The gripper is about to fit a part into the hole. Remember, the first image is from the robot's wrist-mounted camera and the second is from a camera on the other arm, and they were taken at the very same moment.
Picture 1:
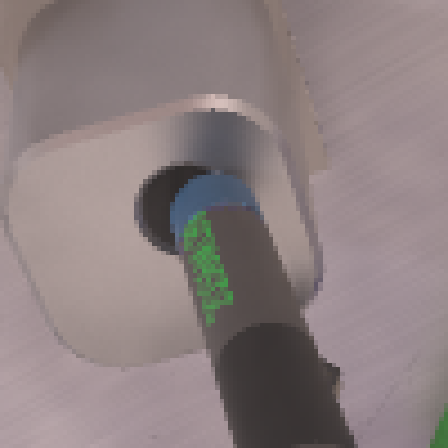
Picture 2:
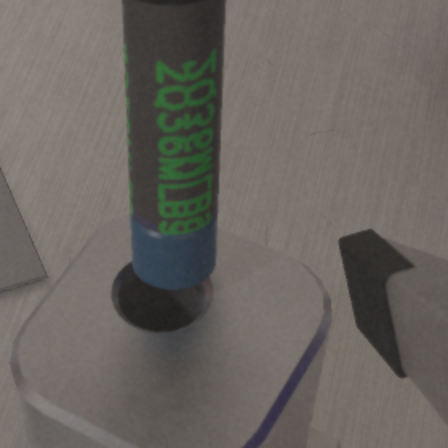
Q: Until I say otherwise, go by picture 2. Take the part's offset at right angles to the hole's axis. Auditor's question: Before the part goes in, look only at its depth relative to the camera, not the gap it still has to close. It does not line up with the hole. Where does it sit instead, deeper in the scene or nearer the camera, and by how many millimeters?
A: Deeper in the scene, 3 mm
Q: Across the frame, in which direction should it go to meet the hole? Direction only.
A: left
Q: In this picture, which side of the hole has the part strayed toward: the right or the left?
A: It has strayed toward the right.
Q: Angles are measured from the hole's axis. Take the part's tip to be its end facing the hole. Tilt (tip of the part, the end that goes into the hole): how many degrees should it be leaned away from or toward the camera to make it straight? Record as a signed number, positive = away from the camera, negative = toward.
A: 8°
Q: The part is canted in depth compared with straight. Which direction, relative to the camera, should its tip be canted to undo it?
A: Away from the camera
